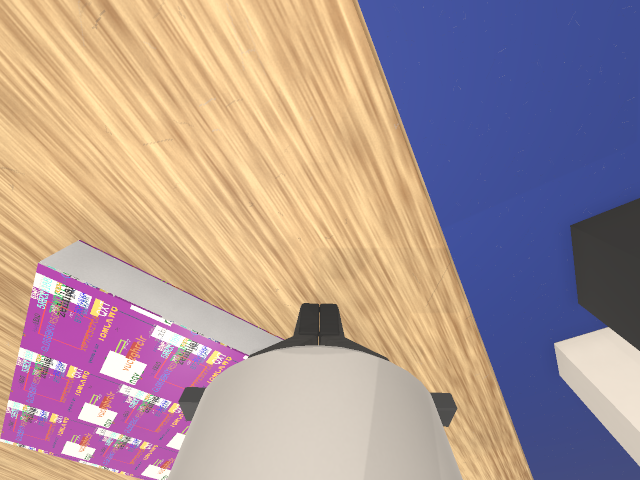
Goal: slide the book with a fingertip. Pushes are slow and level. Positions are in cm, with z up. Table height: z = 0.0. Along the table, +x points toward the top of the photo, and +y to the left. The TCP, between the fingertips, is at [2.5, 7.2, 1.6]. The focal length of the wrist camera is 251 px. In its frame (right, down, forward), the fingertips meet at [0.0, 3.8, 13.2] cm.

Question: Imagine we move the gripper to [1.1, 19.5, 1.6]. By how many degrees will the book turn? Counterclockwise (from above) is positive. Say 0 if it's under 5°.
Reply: 23

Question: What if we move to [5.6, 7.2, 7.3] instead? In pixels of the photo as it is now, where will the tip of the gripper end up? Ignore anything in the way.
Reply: [316, 382]
